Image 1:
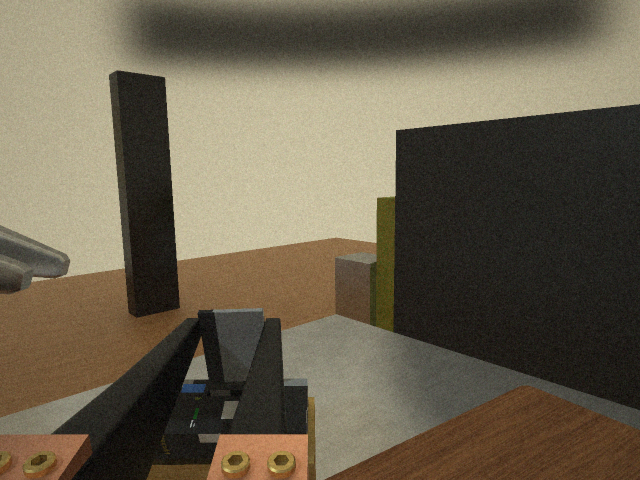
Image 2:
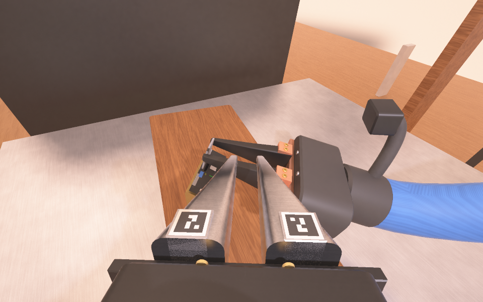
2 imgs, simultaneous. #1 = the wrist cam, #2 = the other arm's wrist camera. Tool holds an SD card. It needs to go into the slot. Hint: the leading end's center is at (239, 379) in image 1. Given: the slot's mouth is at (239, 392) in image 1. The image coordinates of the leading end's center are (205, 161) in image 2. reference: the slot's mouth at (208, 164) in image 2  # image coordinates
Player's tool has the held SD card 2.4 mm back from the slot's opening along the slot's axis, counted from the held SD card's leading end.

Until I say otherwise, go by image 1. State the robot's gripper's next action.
Tilt the SD card's back end 8° toward the viewer, pivoting on its leading end. Shift the SD card 1 mm to the left and 4 mm toward the viewer. Then slide it straight in.

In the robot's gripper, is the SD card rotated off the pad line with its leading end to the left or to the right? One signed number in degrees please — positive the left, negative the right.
-2
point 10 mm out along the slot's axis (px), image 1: (236, 374)
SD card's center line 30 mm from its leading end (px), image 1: (231, 314)
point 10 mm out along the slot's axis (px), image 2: (210, 159)
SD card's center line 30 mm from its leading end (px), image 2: (210, 145)
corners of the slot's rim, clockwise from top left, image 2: (210, 157), (212, 158), (205, 171), (203, 170)
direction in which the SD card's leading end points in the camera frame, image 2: [-0.30, 0.65, 0.70]
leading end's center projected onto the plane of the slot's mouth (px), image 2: (204, 162)
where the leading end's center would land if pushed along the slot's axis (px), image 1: (240, 384)
